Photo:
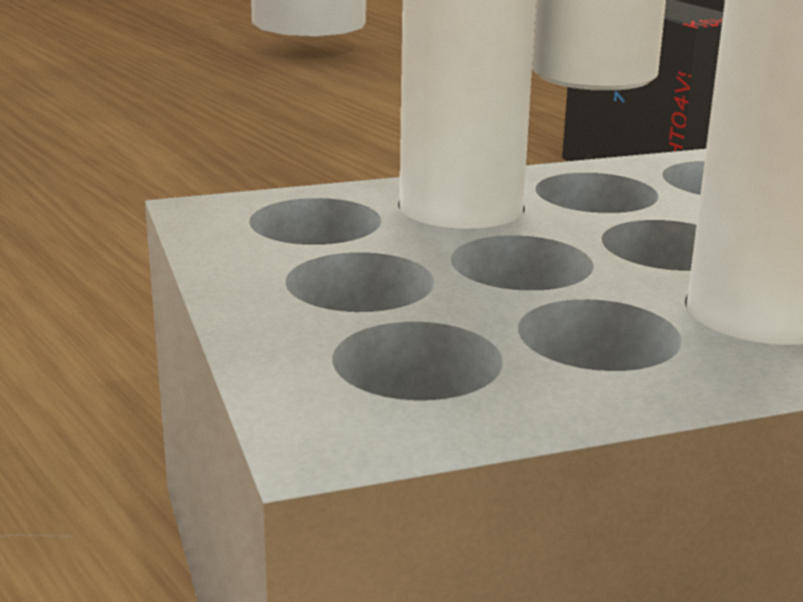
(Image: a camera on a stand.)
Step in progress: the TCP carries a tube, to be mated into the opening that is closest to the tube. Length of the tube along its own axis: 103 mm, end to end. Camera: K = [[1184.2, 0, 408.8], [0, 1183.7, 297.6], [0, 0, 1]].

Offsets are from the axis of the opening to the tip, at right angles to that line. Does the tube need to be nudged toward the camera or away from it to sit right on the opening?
Away from it
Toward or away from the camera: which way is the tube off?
Toward the camera
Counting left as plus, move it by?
-2 mm
